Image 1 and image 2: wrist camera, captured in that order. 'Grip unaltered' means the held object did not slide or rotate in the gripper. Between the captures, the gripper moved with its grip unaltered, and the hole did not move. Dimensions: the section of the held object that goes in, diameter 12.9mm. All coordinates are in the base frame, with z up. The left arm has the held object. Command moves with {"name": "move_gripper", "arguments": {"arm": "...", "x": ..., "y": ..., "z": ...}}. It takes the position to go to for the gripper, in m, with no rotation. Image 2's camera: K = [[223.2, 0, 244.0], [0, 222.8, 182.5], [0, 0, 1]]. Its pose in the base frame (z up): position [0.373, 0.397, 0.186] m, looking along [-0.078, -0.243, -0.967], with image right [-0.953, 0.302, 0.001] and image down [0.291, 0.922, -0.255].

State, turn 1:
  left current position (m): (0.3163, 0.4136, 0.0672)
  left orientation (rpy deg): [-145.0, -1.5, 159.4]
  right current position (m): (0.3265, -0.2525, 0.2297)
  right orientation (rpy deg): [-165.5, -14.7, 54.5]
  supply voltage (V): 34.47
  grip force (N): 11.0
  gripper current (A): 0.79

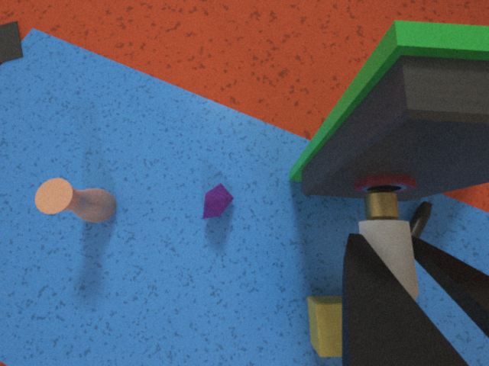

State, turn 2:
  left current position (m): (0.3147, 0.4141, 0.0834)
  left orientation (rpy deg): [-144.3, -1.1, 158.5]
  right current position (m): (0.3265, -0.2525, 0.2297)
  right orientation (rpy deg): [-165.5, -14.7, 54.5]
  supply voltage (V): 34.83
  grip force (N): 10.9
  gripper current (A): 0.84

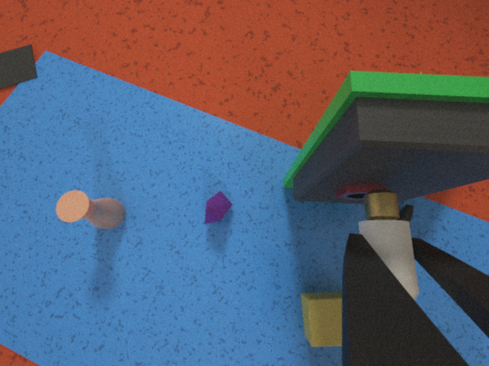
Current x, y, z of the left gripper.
(0.3147, 0.4141, 0.0834)
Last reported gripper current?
0.84 A
